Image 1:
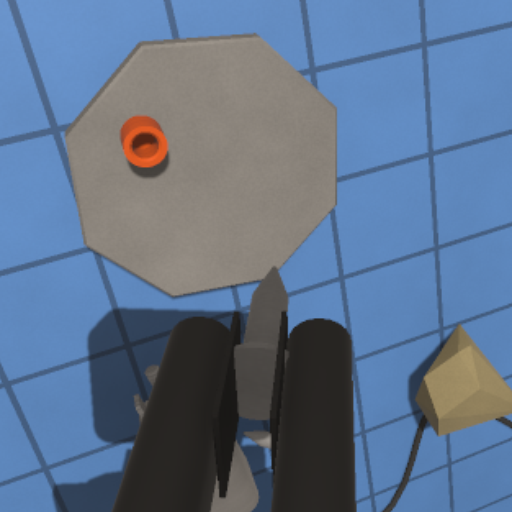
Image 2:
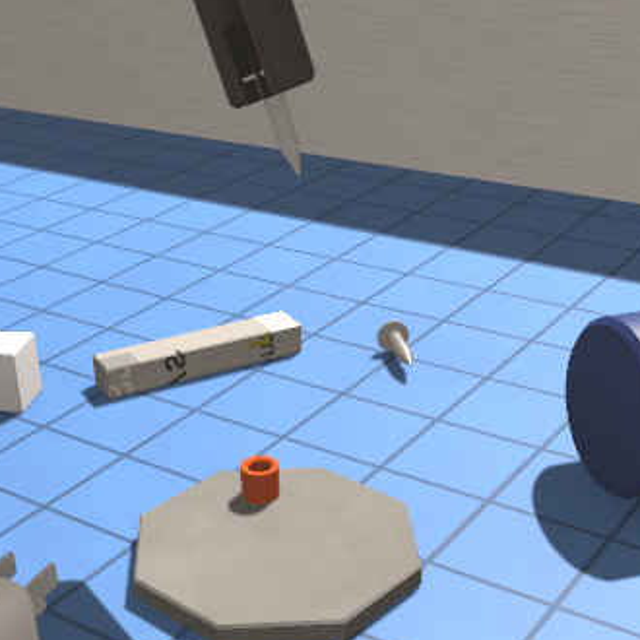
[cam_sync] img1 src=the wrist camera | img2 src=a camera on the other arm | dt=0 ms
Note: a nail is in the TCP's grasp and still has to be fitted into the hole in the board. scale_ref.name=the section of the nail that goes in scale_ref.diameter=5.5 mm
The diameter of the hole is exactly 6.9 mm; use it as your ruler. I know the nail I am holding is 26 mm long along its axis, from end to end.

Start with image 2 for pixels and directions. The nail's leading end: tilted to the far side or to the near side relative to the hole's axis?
Near side
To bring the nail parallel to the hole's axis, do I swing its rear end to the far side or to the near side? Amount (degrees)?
Near side, 12°
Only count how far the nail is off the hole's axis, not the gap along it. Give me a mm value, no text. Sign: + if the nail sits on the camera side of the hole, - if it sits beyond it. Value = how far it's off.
2
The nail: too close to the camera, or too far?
Too close
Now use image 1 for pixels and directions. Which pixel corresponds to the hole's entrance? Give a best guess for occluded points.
(145, 146)
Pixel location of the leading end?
(274, 268)
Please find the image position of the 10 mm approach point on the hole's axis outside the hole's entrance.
(150, 159)
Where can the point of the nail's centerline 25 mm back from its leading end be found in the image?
(258, 378)
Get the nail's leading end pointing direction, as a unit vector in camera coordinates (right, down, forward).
[0.01, -0.49, 0.87]
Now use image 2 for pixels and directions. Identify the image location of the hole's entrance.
(259, 465)
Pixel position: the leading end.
(299, 174)
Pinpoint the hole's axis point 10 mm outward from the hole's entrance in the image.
(258, 435)
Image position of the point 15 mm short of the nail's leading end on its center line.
(279, 115)
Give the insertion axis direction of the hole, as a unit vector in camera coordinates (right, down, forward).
[0.05, 0.85, 0.53]
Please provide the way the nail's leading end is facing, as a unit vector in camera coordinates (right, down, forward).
[0.34, 0.89, 0.31]
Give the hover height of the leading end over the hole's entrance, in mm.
85 mm
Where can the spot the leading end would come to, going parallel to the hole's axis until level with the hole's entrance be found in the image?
(304, 467)
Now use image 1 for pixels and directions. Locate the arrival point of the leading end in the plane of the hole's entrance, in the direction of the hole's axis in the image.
(184, 114)
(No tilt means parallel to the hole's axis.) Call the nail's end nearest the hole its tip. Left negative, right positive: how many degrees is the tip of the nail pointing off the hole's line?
21°
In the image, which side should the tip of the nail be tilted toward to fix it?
Left
